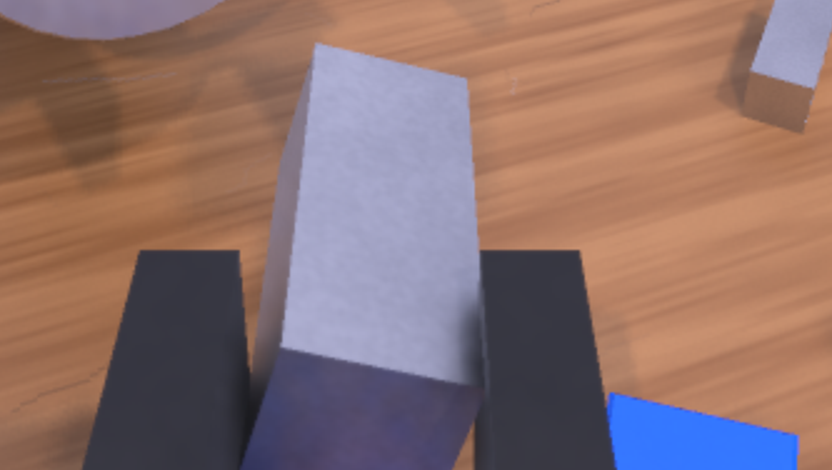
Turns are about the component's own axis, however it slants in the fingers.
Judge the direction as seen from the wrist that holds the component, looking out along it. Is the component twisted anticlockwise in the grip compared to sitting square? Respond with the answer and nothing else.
no
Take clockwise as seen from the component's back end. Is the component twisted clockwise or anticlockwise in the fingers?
clockwise
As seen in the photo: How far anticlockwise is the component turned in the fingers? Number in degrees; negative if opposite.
-16.0
